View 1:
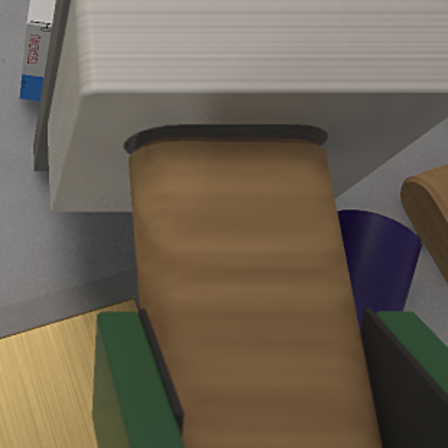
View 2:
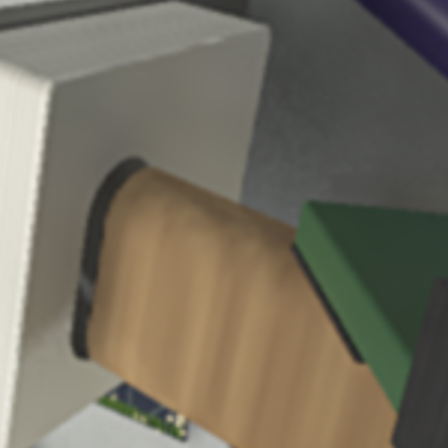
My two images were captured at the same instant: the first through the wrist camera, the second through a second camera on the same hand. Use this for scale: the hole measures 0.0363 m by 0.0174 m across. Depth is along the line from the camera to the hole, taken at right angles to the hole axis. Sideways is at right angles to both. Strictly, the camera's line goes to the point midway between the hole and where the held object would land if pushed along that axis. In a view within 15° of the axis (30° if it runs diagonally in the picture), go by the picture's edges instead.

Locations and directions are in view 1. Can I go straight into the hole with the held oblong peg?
Yes. It's lined up and straight, so guide it straight in.
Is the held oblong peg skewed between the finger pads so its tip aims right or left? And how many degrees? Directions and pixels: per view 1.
1° right
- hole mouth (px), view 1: (224, 143)
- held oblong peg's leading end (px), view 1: (224, 152)
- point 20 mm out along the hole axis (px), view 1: (239, 252)
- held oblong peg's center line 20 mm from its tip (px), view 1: (239, 262)
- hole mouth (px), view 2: (111, 260)
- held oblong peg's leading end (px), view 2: (120, 263)
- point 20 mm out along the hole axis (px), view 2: (219, 315)
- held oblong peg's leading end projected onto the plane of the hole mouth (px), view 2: (113, 259)
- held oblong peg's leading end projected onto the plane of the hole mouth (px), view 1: (223, 144)
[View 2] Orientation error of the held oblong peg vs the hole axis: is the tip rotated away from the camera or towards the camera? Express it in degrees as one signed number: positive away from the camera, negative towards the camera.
0
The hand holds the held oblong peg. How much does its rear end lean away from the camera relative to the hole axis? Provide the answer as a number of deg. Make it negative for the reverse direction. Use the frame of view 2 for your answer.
0
